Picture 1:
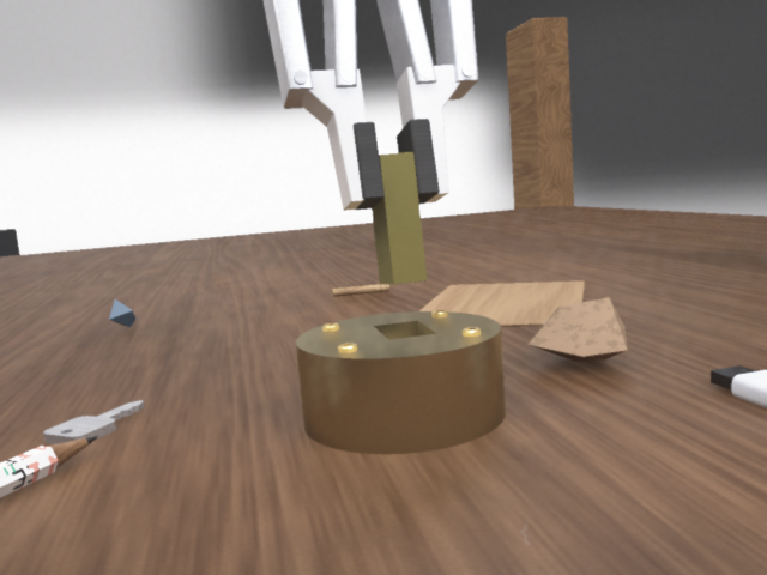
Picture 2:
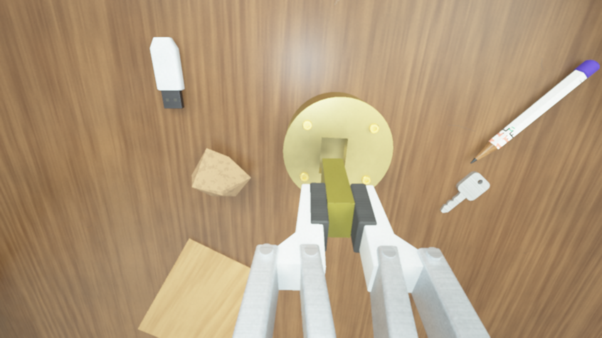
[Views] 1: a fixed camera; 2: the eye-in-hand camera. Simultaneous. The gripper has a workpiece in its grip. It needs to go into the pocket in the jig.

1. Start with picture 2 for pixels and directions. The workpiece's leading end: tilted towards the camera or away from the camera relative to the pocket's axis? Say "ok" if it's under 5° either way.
Towards

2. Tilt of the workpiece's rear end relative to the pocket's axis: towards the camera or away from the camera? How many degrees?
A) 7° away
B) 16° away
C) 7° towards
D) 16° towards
A

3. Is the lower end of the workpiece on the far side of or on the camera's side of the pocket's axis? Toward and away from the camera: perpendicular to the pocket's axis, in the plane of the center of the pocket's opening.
Far side

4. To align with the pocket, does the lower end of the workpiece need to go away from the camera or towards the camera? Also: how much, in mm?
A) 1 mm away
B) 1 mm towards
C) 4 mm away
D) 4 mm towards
D

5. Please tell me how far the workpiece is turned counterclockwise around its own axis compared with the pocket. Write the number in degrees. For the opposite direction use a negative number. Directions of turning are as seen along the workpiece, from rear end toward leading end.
2

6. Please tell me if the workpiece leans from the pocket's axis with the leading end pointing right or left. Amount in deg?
2° right

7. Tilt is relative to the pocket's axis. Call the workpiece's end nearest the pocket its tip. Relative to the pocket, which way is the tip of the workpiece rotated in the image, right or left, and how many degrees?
Right, 2 degrees

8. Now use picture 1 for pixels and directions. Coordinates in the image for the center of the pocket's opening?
(403, 329)

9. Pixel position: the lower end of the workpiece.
(402, 282)

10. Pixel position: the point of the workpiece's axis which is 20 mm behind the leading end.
(396, 223)

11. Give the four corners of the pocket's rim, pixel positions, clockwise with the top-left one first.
(373, 326), (417, 320), (437, 333), (388, 339)

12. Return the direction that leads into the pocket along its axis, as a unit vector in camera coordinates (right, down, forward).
[0.08, 0.99, 0.15]

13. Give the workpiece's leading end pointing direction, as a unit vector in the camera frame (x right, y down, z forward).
[0.11, 0.99, 0.04]

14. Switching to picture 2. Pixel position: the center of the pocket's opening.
(333, 156)

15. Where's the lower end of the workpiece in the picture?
(331, 173)

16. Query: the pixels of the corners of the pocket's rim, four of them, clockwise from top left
(321, 137), (348, 138), (343, 174), (318, 173)

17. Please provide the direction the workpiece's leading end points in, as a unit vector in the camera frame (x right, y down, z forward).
[0.01, -0.48, 0.88]

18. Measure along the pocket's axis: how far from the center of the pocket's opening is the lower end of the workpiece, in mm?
15 mm

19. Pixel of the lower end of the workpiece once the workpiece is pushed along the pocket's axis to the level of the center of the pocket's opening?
(329, 163)

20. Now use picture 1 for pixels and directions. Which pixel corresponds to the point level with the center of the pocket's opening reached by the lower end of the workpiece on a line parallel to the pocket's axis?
(406, 326)
